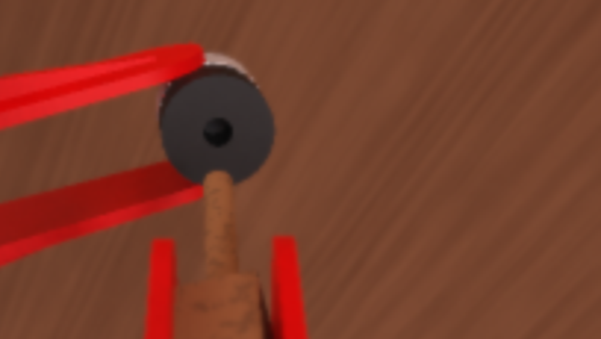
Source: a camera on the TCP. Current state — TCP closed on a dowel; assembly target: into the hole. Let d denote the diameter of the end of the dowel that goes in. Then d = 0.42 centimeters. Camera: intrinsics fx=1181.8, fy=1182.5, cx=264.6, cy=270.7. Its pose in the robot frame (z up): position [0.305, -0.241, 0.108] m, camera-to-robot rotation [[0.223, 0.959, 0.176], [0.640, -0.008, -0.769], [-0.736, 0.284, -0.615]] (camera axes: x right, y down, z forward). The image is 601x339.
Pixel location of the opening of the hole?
(218, 132)
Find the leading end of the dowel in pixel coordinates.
(218, 184)
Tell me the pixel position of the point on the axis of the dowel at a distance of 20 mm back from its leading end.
(221, 258)
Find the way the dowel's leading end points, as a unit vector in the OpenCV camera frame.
[-0.06, -0.54, 0.84]
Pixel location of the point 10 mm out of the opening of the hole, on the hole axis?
(223, 146)
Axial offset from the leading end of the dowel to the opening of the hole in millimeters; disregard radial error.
Can't tell exactly from nearly end-on: probably 20 to 41 mm. A look from the side would settle it.
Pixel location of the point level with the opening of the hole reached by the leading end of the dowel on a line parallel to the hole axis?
(204, 139)
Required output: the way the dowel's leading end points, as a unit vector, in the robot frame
[-0.38, -0.68, -0.63]
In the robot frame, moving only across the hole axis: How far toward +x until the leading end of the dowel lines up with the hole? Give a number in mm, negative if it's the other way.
-0.7
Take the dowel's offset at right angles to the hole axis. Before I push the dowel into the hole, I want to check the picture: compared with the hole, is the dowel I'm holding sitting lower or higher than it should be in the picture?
lower
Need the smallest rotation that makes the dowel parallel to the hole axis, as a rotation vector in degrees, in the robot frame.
[-6, -6, 10]
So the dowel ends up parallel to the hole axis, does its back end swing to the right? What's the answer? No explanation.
Yes
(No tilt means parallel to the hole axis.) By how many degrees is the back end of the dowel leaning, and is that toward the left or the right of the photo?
3.5°, toward the left.
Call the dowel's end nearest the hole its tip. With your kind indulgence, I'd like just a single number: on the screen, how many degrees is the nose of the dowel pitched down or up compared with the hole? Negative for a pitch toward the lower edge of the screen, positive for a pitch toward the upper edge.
+13.1°
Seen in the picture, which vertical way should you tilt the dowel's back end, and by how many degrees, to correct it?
Up, 13.1°
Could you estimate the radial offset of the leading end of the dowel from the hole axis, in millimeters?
2.6
